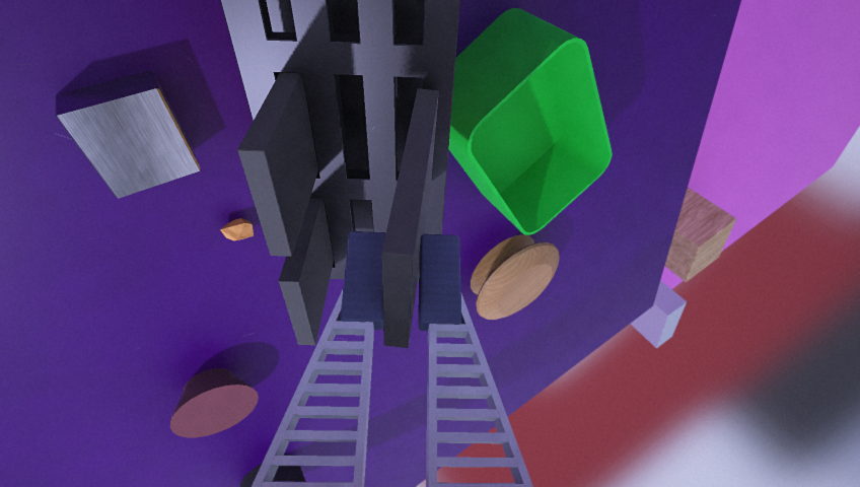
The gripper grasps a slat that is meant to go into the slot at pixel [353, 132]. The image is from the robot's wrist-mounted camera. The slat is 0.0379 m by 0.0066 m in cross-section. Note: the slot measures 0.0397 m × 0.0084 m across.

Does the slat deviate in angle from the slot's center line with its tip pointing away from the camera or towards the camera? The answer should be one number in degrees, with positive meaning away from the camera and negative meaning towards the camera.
-3
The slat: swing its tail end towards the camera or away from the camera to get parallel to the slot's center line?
towards
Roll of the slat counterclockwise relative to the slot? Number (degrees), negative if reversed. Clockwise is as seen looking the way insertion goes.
-2
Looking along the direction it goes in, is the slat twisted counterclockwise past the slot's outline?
No.
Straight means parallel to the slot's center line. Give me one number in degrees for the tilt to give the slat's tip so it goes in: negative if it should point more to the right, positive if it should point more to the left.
+4°
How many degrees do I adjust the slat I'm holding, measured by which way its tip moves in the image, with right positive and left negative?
-4°
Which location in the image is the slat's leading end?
[424, 141]
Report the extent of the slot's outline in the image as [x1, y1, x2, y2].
[334, 75, 369, 179]
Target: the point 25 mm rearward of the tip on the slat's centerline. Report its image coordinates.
[416, 188]
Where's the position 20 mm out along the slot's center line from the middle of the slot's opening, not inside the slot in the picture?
[345, 166]
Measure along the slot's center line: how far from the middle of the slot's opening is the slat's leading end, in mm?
2.3 mm
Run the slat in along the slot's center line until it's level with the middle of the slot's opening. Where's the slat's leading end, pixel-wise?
[424, 137]
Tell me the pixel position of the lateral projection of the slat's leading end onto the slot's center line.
[352, 135]
